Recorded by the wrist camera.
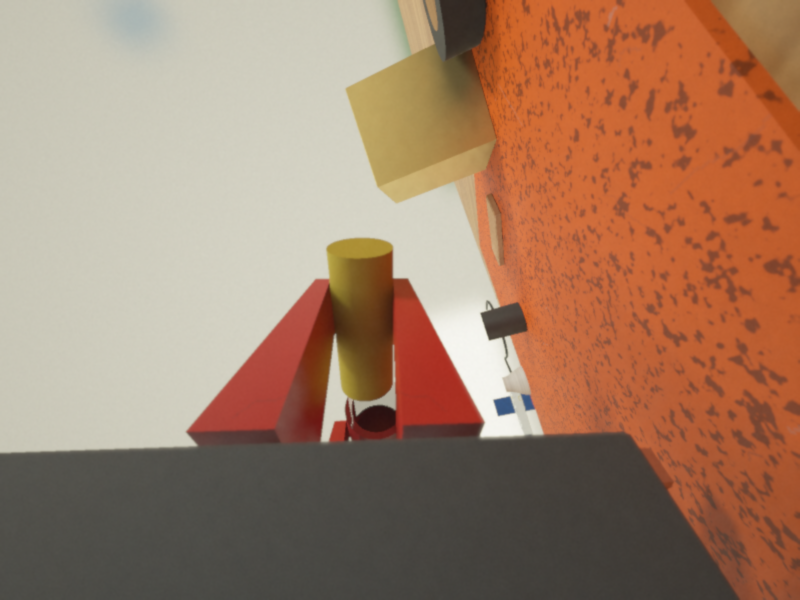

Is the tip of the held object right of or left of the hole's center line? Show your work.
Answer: Leading end at [367, 381], hole at [377, 406]
Gap along the axis ≈ 10.9 mm
Pushed straight in, it lands at [368, 396]
Its miss has a component of 7.8 px left
Scale that way ≈ 2.75 px/mm
Offset = 7.8 / 2.75 = 2.8 mm
Answer: Left

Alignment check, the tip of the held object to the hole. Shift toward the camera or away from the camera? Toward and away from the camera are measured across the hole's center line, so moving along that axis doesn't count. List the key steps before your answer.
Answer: Leading end at [367, 381], hole at [377, 406]
Gap along the axis ≈ 10.9 mm
Pushed straight in, it lands at [368, 396]
Its miss has a component of 10.4 px away from the camera
Scale that way ≈ 2.59 px/mm
Offset = 10.4 / 2.59 = 4.0 mm
Answer: Toward

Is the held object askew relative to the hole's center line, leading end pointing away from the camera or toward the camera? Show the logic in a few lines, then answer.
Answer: If it were straight, the held object would be seen about 29° from end-on
It's seen about 47° from end-on
Its tail end leans 47 - 29 = 18° away from the camera, so its leading end points toward the camera
Answer: Toward

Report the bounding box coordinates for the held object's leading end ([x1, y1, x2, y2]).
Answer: [340, 364, 393, 401]

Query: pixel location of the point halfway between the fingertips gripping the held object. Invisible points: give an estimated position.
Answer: [363, 297]

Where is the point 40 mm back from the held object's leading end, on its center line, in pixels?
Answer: [361, 274]

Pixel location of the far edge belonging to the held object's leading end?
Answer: [366, 364]

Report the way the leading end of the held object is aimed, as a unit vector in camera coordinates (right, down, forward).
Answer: [-0.01, 0.88, 0.47]

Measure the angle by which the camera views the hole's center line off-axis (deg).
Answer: 25°
